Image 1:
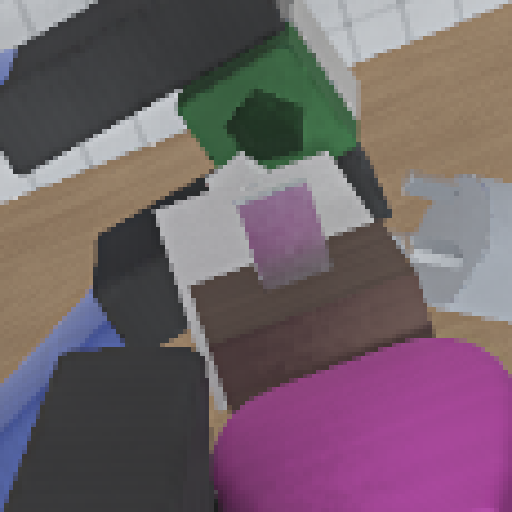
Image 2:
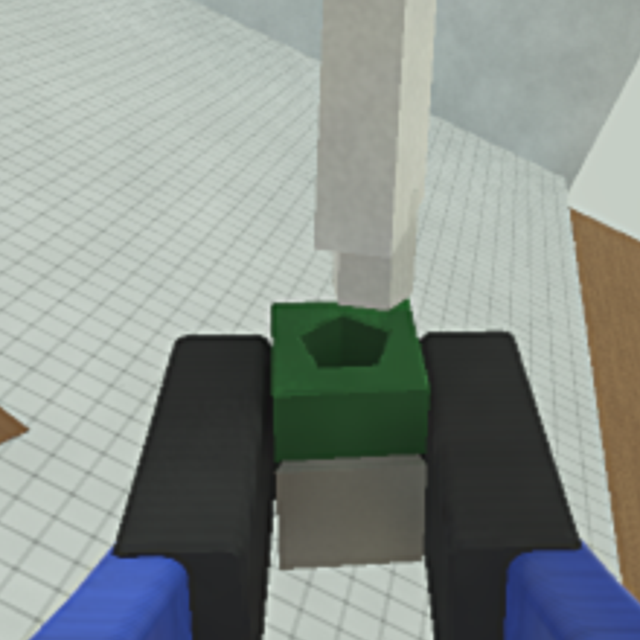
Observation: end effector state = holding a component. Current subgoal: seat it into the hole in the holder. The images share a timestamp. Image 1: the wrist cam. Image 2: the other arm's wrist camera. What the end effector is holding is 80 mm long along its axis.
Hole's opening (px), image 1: (266, 128)
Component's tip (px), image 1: (240, 187)
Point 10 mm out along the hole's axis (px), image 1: (261, 160)
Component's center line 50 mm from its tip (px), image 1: (331, 379)
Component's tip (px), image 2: (369, 295)
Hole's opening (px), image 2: (345, 341)
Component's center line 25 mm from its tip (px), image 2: (383, 28)
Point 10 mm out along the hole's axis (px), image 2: (345, 255)
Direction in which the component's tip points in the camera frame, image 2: [-0.04, 0.97, 0.23]
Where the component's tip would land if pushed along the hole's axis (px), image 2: (368, 366)
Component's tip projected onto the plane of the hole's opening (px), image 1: (244, 159)
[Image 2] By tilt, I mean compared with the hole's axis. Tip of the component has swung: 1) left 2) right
1
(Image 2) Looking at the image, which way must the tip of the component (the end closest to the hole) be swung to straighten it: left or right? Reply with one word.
right
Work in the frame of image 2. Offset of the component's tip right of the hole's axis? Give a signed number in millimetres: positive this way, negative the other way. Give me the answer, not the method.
2.3
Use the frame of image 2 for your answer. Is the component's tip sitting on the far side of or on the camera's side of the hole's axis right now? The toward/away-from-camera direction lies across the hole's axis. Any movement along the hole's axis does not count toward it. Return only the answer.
Camera's side
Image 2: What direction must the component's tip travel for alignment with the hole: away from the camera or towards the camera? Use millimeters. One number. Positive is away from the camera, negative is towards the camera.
4.0
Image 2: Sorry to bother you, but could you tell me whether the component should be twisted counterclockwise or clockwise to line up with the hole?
Counterclockwise
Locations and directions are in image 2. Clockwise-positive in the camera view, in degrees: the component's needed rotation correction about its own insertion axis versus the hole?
-17°
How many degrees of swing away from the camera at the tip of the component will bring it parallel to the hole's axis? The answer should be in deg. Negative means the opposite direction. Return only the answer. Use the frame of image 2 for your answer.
13
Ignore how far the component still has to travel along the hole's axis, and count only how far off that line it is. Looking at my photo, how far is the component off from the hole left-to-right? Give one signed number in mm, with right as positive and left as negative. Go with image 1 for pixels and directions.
-1.8 mm
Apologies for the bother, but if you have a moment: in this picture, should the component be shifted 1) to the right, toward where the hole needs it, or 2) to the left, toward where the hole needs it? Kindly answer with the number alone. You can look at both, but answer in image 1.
1
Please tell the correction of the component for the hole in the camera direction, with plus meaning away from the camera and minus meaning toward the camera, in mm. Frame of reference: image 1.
-4.2 mm
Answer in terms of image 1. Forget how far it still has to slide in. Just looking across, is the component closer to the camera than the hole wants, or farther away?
farther away
